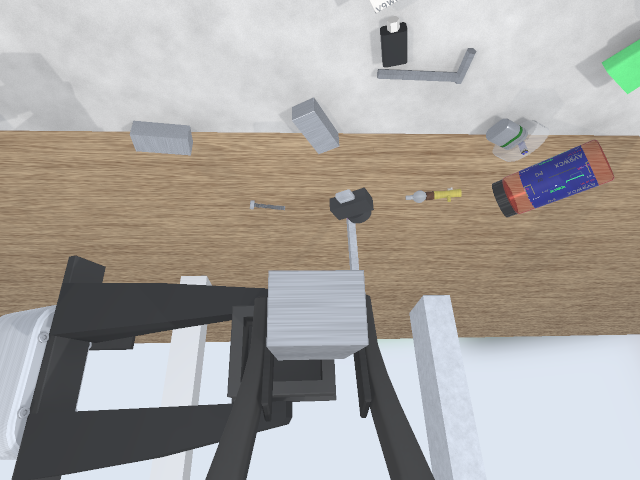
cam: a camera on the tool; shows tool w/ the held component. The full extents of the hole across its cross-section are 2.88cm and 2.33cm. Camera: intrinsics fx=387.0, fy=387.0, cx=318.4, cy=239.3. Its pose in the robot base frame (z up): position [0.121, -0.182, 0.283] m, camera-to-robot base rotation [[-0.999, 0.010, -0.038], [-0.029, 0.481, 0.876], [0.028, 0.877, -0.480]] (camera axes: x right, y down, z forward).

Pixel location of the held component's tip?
[310, 334]
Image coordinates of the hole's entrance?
[281, 347]
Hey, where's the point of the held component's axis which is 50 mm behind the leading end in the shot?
[316, 308]
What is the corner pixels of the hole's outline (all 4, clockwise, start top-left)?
[243, 316], [320, 314], [322, 380], [240, 382]
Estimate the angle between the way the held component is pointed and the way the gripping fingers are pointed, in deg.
67 deg
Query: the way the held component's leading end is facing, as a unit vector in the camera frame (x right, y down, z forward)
[-0.05, 0.35, 0.94]
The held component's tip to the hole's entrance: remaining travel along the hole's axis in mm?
Unclear when looking along the axis: about 0 to 15 mm. A look from the side would help.
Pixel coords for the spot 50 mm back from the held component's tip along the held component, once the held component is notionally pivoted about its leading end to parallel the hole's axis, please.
[313, 293]
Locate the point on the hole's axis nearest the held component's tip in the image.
[281, 346]
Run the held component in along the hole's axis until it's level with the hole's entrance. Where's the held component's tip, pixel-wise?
[310, 335]
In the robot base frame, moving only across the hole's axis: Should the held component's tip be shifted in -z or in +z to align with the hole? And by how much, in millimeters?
+z, 4.1 mm
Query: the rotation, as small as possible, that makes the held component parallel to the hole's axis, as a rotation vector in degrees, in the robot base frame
[4, 0, 1]
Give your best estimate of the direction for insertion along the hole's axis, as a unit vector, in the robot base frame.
[0.00, 1.00, -0.07]
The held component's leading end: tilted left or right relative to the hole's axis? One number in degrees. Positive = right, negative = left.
-1
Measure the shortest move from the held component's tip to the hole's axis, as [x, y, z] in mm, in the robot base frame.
[10.6, 0.3, 4.1]
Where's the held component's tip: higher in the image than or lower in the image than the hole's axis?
higher
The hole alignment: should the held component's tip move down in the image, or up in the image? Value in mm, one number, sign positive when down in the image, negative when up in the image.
4.4
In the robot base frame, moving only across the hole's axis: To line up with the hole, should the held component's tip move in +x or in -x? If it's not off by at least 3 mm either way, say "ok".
+x
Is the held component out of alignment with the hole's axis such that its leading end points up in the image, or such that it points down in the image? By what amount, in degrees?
up, 4 deg
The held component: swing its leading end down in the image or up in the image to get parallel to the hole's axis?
down
